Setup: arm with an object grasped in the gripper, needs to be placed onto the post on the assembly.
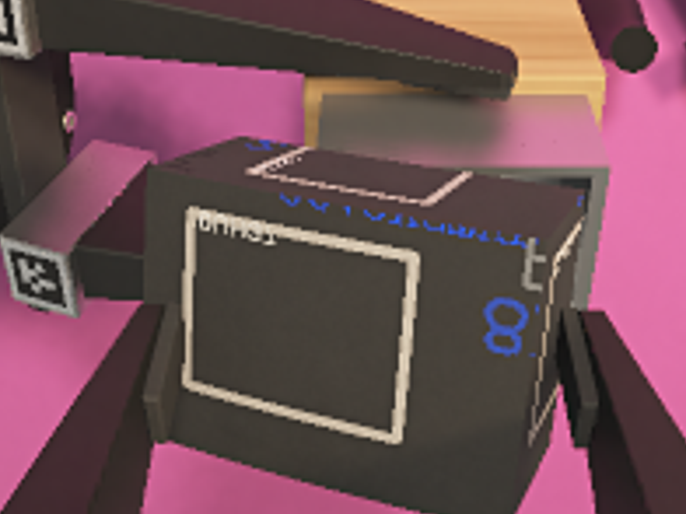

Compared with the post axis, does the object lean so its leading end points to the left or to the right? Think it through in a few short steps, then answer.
Leading end at (393,290)
20 mm back along its center line: (340,336)
If it were straight, that would be at (394,388)
The difference has a component of 50.4 px to the left
At about 7.8 px/mm, that's 50.4 / 7.8 = 6.5 mm
Its rear end leans asin(6.5 / 20) = 19° that way, so its leading end points to the right
So: Right
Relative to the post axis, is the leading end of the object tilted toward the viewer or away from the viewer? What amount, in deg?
23 deg away
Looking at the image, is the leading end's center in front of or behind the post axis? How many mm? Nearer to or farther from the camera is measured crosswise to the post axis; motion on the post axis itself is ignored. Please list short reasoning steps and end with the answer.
Leading end at (393,290), post at (458,249)
Gap along the axis ≈ 15.6 mm
Pushed straight on, it lands at (392,225)
Its miss has a component of 27.8 px toward the viewer
Scale that way ≈ 4.97 px/mm
Offset = 27.8 / 4.97 = 5.6 mm
So: 5.6 mm in front
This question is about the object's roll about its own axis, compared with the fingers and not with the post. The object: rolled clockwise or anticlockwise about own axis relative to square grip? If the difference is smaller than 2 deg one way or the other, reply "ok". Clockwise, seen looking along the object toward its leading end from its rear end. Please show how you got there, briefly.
Across its leading end, its midline runs from (235,256) to (568,322)
Square in the fingers, that would run from (235,267) to (569,310)
So it's rolled about 4° clockwise
So: Clockwise
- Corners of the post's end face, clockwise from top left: (314,164), (611,165), (585,321), (318,322)
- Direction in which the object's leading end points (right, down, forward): [0.35, -0.06, 0.93]
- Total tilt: 29 deg
